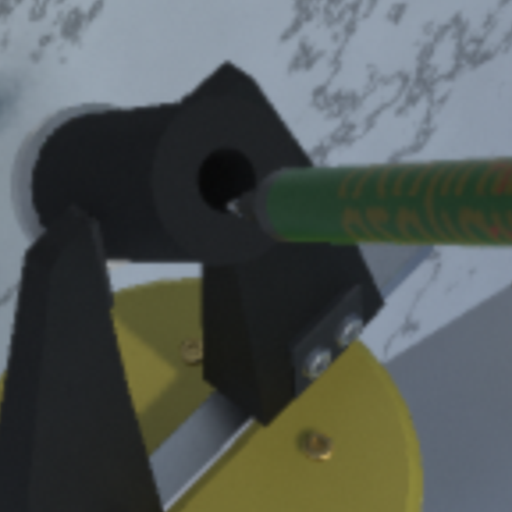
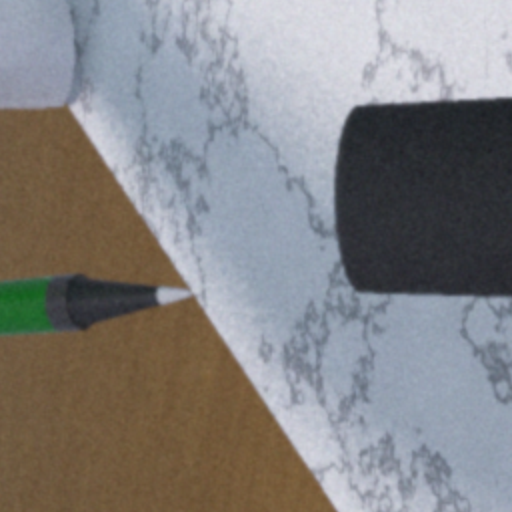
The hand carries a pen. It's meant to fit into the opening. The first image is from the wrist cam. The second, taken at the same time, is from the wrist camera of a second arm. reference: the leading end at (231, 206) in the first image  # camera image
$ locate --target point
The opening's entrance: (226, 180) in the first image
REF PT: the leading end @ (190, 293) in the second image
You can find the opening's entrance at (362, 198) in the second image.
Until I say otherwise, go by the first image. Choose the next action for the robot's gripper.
Tilt the pen's tail end 7.6° away from the camera, pivoting on its leading end. Move the pen 3.1 mm up in the image and 12.3 mm away from the camera. Then slide it straight in.

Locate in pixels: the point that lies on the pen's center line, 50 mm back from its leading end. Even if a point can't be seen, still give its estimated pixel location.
(433, 203)

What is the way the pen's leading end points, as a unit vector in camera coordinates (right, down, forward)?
[-0.24, 0.01, 0.97]

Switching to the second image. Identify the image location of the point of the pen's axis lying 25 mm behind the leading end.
(30, 306)

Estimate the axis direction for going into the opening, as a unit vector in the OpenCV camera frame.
[0.84, -0.01, -0.54]

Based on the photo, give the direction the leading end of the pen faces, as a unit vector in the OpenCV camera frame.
[0.79, -0.12, -0.60]

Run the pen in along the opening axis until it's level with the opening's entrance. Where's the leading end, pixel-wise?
(376, 299)

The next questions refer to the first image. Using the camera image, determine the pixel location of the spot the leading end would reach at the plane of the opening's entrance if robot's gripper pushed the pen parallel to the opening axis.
(139, 208)
